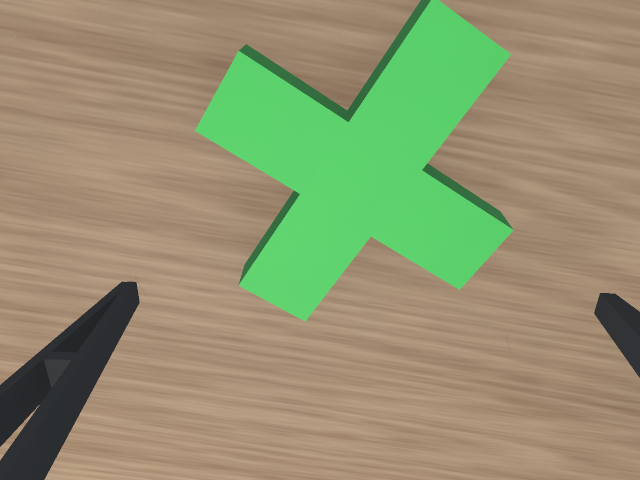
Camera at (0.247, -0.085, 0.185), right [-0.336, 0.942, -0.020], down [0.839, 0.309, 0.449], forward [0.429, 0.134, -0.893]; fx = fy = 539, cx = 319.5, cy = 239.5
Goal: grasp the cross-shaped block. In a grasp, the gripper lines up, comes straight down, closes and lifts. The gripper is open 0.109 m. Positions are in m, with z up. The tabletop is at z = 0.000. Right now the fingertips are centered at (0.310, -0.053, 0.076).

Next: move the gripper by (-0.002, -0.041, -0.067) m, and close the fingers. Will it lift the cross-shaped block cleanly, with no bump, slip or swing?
No

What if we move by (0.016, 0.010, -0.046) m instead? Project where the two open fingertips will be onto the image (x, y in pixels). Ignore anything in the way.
(202, 266) and (534, 274)

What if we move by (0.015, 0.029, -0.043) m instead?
(258, 283) and (591, 291)

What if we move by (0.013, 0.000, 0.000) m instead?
(127, 335) and (566, 346)
